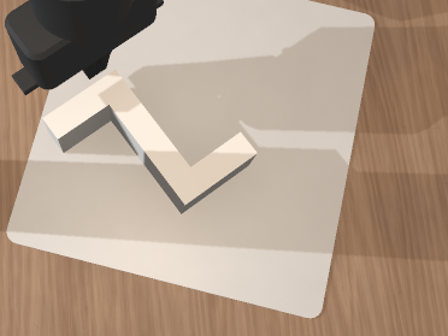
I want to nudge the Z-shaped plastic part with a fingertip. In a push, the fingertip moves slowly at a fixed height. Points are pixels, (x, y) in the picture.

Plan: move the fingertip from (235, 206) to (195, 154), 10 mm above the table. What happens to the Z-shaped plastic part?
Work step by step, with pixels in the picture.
In the picture, it goes mostly up.
The center of mass is at (148, 142).
The push's line passes right of the center of mass.
Pushing up, right of the center of mass, turns it counterclockwise.
Answer: It slides, and turns counterclockwise by about 5° (seen from above).
